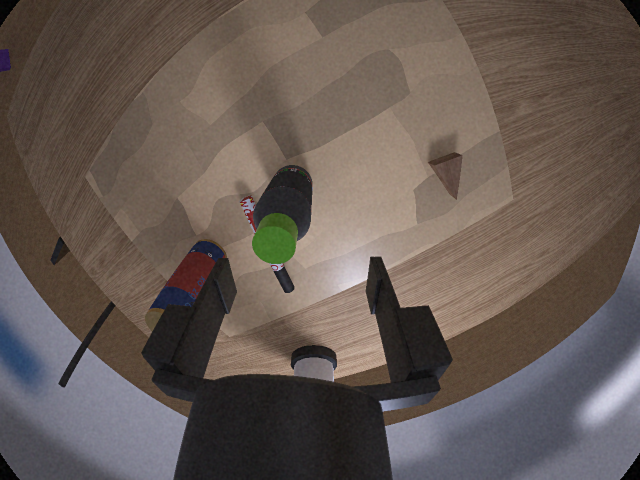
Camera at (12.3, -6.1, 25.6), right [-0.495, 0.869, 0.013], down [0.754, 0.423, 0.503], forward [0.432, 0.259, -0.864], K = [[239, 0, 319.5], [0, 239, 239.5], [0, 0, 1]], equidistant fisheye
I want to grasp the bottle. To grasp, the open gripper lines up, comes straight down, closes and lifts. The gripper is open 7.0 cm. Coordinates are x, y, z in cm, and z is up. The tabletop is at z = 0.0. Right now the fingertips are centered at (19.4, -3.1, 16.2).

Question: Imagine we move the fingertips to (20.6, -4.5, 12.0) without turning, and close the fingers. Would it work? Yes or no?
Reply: Yes

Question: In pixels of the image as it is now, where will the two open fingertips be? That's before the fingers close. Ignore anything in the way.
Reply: (227, 241) and (328, 240)

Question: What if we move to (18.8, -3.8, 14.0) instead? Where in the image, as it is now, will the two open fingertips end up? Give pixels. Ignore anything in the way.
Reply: (236, 240) and (357, 239)

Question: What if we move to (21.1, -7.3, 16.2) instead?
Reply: (161, 264) and (278, 266)

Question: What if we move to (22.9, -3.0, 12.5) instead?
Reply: (235, 277) and (331, 277)

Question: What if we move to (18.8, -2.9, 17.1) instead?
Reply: (236, 281) and (382, 280)
